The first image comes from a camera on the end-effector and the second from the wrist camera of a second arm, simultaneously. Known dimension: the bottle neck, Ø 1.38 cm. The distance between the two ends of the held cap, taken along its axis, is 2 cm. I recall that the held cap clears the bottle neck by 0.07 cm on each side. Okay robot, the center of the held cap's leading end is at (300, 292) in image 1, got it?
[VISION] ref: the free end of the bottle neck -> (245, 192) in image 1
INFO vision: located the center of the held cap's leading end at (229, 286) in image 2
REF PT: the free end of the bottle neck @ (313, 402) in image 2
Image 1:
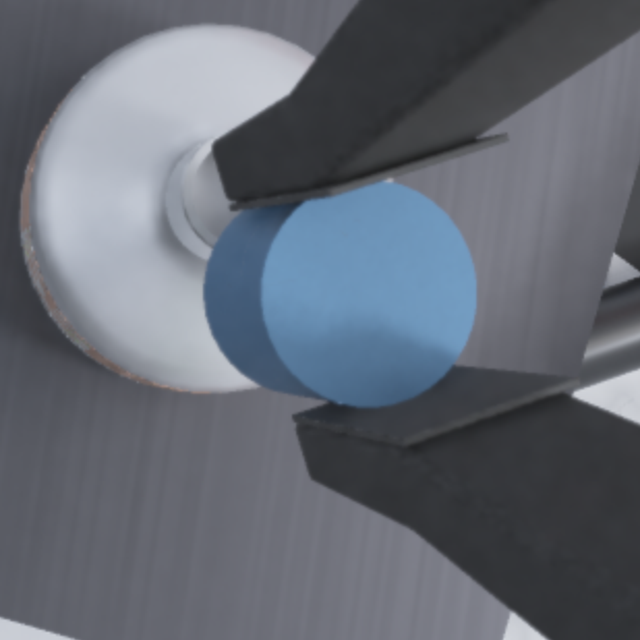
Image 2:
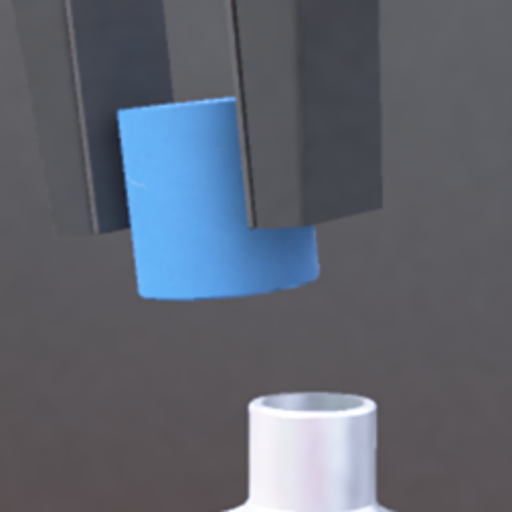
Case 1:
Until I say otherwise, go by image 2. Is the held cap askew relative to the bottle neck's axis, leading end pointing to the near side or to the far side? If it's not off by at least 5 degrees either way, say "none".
none
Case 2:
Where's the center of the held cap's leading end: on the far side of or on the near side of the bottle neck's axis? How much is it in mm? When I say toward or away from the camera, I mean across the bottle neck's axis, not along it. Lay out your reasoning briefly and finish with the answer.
Leading end at (229, 286), bottle neck at (313, 402)
Gap along the axis ≈ 12.0 mm
Pushed straight on, it lands at (229, 392)
Its miss has a component of 10.3 px to the far side
Scale that way ≈ 1.55 px/mm
Offset = 10.3 / 1.55 = 6.6 mm
=> Far side, 6.6 mm
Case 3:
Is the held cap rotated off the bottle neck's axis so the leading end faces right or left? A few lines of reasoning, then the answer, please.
Leading end at (229, 286)
20 mm back along its center line: (210, 101)
If it were straight, that would be at (228, 100)
The difference has a component of 18.2 px left
At about 9.24 px/mm, that's 18.2 / 9.24 = 2.0 mm
Its tail end leans asin(2.0 / 20) = 6° that way, so its leading end points right
=> Right
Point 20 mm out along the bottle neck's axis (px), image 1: (285, 173)
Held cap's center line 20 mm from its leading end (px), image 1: (370, 293)
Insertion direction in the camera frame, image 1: [-0.14, 0.05, 0.99]
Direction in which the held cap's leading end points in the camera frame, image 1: [-0.23, 0.01, 0.97]
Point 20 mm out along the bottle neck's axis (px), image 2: (314, 216)
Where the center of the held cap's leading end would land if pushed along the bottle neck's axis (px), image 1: (276, 297)
